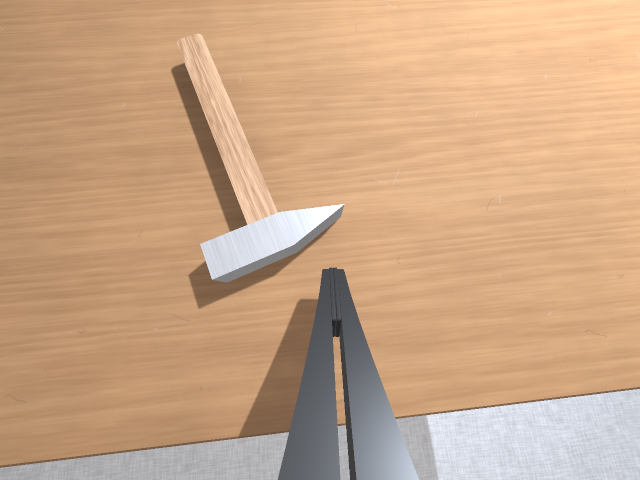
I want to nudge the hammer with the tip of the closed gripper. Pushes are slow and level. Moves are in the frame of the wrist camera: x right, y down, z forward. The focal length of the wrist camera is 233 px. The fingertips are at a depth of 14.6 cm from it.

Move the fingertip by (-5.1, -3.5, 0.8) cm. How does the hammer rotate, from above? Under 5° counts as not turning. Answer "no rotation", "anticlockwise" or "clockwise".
no rotation

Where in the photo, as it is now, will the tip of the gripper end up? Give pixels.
(253, 221)

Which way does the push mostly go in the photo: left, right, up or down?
left

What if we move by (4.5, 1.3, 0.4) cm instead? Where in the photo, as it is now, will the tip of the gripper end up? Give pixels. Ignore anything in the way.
(402, 295)

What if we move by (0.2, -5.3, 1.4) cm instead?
(333, 196)
